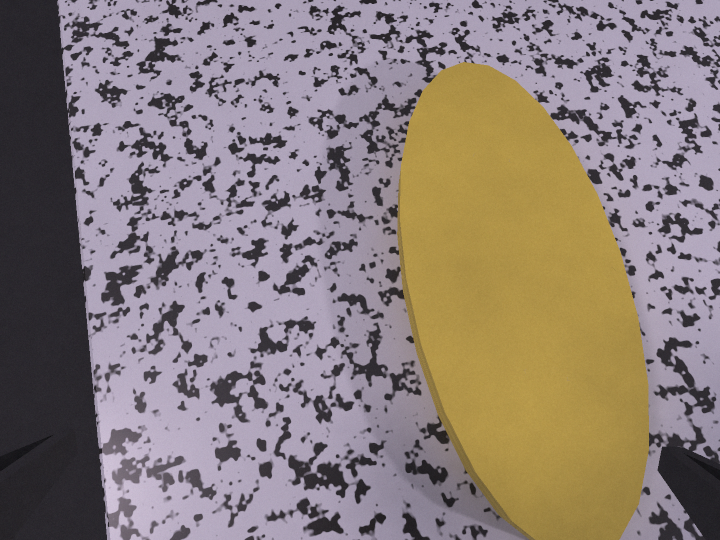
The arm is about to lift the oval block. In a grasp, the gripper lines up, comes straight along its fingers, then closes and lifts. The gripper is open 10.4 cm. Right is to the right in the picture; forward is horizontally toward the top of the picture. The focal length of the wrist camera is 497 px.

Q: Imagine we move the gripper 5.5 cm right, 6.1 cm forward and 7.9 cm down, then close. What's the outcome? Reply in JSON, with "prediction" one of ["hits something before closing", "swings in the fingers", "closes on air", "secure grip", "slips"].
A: {"prediction": "secure grip"}

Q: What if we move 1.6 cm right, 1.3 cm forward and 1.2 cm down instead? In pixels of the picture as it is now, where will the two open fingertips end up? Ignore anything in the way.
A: (194, 377) and (692, 390)

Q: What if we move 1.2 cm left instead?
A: (10, 441) and (591, 458)
